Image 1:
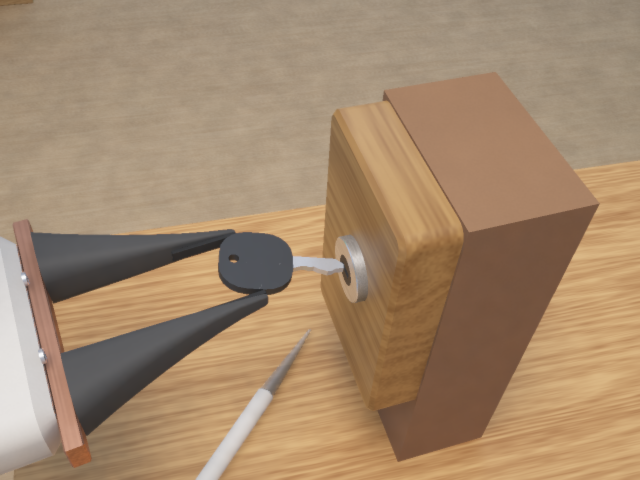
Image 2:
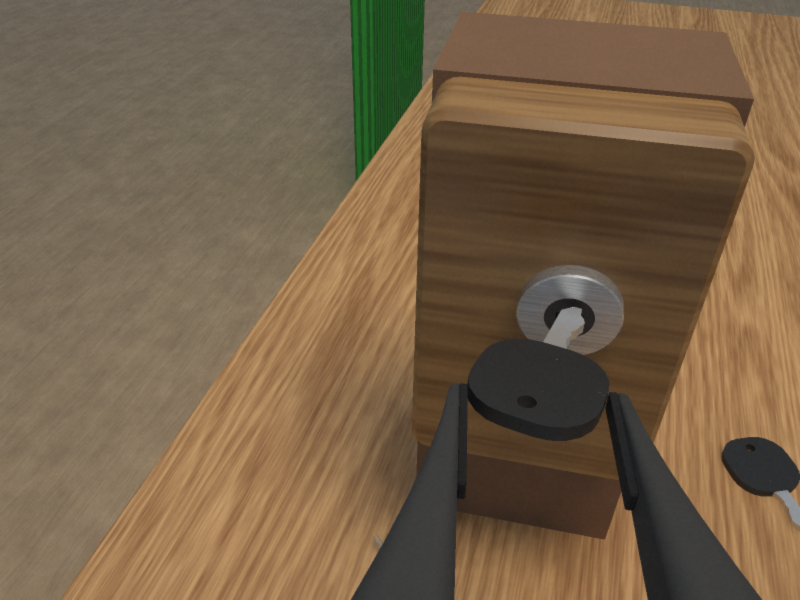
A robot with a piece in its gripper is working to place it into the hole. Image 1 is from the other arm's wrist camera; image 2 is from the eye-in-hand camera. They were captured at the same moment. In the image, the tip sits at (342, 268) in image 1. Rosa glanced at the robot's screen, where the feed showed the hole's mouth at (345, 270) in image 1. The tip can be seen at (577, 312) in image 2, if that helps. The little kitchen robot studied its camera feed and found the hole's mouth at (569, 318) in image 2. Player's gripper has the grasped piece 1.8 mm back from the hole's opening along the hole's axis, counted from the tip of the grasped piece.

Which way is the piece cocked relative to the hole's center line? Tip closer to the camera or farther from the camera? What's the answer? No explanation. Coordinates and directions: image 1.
Closer
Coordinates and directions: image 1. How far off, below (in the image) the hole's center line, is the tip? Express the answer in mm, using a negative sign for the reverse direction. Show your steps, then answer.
Tip at (342, 268), hole at (345, 270)
Gap along the axis ≈ 1.8 mm
Pushed straight in, it lands at (347, 267)
Its miss has a component of 2.7 px up in the image
Scale that way ≈ 2.58 px/mm
Offset = 2.7 / 2.58 = 1.0 mm
So: -1.0
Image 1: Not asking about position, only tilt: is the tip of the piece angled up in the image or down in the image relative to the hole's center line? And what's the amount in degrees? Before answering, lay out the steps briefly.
Tip at (342, 268)
30 mm back along its center line: (265, 263)
If it were straight, that would be at (267, 284)
The difference has a component of 21.7 px up in the image
At about 2.66 px/mm, that's 21.7 / 2.66 = 8.2 mm
Its back end leans asin(8.2 / 30) = 16° that way, so its tip points down in the image
So: Down, 16°
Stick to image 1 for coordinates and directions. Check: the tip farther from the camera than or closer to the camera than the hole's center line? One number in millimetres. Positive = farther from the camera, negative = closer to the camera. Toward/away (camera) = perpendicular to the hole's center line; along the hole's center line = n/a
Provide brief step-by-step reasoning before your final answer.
Image 1: tip at (342, 268), hole at (345, 270)
Image 2: tip at (577, 312), hole at (569, 318)
Let g be the gap along the axis, d the offset away from image 1's camera, and s the offset downward in image 1
s ≈ -1.0 mm
In image 1 it looks 0.8 mm out along the axis: 0.97 g + 0.25 d = 0.8
In image 2 it looks 1.8 mm across the axis (right is positive): -0.68 d + 0.73 s = 1.8
Solving: g = 1.8 mm, d = -3.7 mm
So: -3.7
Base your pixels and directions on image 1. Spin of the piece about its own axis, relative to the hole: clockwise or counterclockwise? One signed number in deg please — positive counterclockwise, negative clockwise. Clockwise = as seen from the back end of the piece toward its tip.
+1
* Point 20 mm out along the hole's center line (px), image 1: (296, 281)
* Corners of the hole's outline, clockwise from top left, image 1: (342, 261), (348, 274), (348, 279), (342, 265)
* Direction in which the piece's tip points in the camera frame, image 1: [0.98, 0.07, 0.16]
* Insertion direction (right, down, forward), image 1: [0.95, -0.20, 0.22]
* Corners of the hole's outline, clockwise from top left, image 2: (556, 312), (584, 316), (582, 324), (554, 320)
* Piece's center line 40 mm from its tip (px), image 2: (528, 403)
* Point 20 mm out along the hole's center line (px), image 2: (566, 372)
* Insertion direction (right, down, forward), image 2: [0.21, -0.61, 0.76]
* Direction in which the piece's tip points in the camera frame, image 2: [0.44, -0.45, 0.78]
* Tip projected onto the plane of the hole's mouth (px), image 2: (577, 307)
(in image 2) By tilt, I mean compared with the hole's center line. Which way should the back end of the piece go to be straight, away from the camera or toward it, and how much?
Away from the camera, 9 degrees.
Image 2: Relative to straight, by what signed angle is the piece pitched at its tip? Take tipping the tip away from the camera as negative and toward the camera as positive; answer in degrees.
-9°
